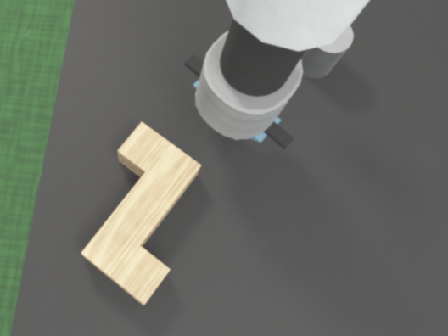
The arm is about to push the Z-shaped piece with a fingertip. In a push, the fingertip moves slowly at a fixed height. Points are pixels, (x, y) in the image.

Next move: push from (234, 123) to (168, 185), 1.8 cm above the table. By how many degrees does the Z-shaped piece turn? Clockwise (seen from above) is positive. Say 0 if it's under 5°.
0
